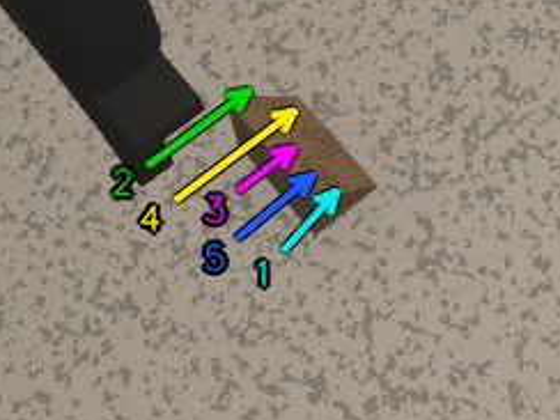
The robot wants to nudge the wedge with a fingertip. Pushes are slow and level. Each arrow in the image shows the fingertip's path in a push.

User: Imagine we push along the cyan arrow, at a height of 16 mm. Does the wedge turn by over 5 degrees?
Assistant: Yes
